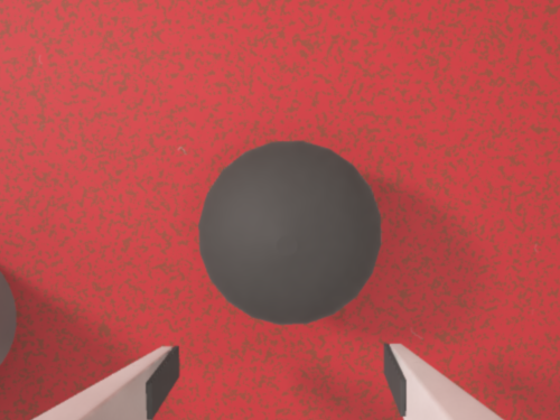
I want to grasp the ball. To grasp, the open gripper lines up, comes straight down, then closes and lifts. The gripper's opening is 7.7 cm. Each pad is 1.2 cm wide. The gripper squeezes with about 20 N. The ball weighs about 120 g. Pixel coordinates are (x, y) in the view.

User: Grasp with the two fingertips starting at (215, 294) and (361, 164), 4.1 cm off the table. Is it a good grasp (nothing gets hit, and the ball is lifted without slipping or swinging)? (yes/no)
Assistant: yes
